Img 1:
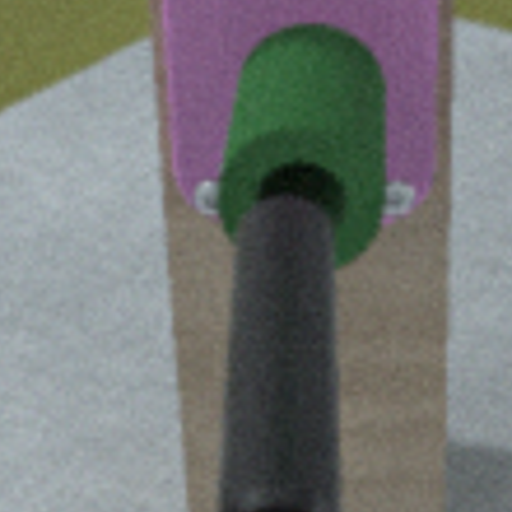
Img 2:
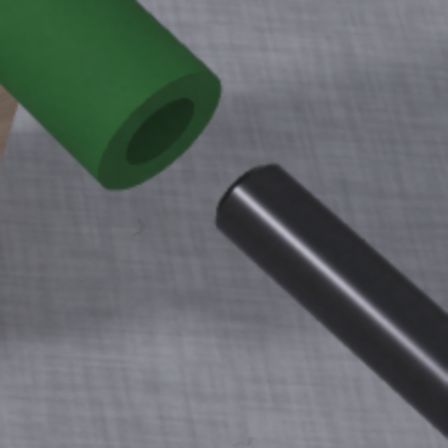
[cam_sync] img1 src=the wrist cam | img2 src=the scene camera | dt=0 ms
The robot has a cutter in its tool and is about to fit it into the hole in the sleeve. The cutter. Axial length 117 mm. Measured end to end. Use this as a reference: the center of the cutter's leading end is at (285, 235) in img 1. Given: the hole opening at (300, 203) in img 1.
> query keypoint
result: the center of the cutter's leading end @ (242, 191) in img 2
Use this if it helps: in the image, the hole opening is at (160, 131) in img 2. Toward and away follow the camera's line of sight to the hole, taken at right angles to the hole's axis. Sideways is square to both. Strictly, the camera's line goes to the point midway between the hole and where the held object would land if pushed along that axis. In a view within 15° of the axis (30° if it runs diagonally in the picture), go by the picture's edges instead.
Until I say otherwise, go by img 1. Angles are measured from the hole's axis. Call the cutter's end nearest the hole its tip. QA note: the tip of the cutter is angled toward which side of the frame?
Left
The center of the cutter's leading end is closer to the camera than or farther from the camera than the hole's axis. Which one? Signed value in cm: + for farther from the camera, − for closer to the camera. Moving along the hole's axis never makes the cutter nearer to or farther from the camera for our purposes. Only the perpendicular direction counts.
-0.4
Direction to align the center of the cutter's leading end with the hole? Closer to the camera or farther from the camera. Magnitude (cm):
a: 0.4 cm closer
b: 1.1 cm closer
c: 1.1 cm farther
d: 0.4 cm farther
d
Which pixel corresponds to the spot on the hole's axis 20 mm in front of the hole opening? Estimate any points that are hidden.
(292, 291)
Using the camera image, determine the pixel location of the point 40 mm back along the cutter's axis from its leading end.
(280, 454)
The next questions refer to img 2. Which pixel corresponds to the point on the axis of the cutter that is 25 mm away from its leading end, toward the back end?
(398, 331)
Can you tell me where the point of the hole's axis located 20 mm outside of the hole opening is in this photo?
(271, 239)
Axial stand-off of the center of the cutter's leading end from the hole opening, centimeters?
1.4 cm
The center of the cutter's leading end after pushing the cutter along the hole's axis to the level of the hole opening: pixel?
(161, 114)
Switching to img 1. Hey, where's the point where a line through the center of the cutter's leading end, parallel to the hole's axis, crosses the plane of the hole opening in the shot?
(292, 175)
